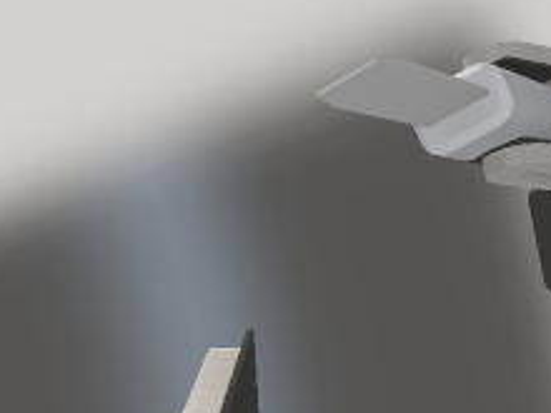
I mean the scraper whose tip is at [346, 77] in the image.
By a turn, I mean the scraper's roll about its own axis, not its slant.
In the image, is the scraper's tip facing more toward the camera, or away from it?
Toward
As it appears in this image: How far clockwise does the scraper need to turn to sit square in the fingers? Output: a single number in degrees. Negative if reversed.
12
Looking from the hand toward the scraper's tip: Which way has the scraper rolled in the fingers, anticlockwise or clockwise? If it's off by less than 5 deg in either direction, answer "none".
Clockwise
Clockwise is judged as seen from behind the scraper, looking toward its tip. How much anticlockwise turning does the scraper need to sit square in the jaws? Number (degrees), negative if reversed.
12
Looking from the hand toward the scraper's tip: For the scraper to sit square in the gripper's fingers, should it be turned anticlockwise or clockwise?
Anticlockwise
